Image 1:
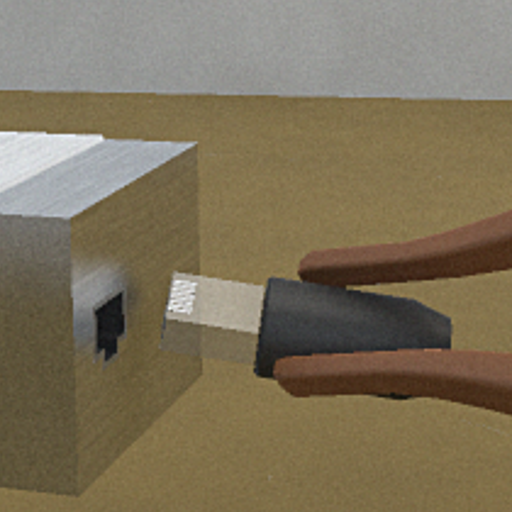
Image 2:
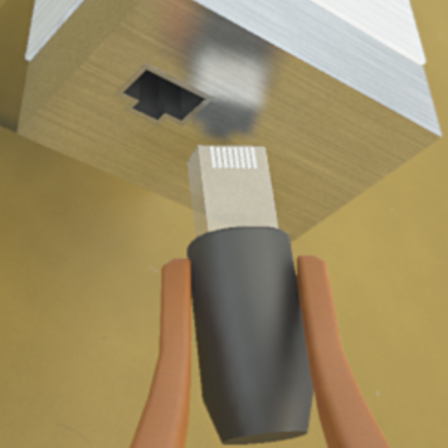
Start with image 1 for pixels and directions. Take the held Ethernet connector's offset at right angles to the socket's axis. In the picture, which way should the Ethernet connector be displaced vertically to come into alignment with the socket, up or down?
Down
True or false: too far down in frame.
False
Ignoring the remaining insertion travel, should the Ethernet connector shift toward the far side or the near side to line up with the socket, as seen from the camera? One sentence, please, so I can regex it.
It should shift toward the near side.
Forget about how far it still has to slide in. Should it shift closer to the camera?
Yes
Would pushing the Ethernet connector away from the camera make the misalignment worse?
Yes
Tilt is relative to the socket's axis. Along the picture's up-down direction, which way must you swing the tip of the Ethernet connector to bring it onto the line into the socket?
Downward
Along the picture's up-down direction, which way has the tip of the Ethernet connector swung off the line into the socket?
Upward
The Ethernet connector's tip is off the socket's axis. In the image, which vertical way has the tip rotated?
Up
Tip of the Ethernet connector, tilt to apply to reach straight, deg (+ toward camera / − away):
-16°
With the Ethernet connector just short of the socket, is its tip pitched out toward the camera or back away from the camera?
Out toward the camera
